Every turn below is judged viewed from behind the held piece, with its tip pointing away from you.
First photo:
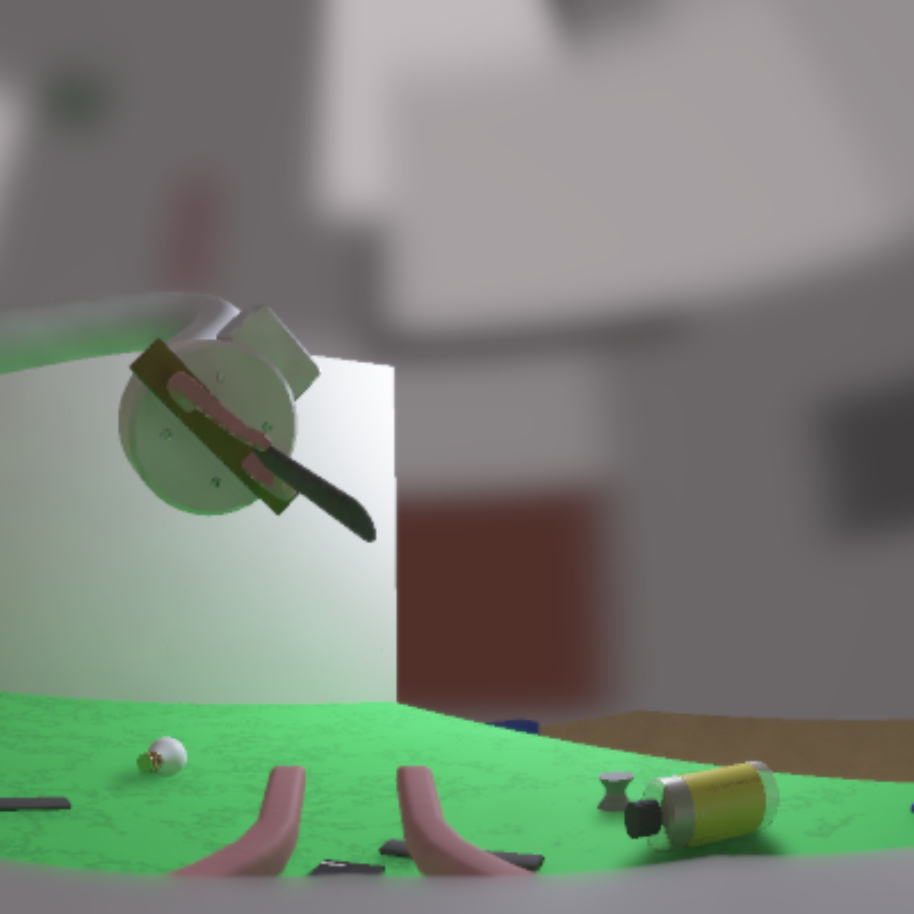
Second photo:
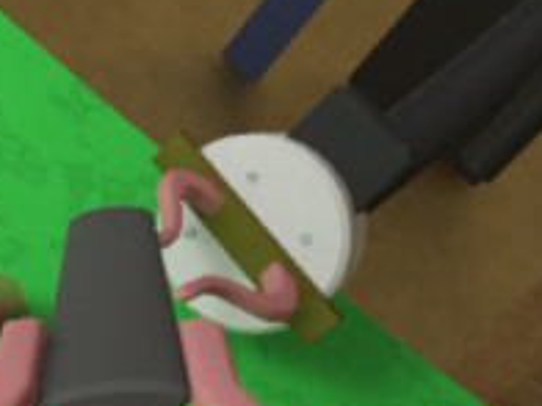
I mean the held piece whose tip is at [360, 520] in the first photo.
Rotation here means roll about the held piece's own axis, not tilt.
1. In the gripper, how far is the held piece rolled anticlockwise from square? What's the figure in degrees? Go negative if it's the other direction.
7
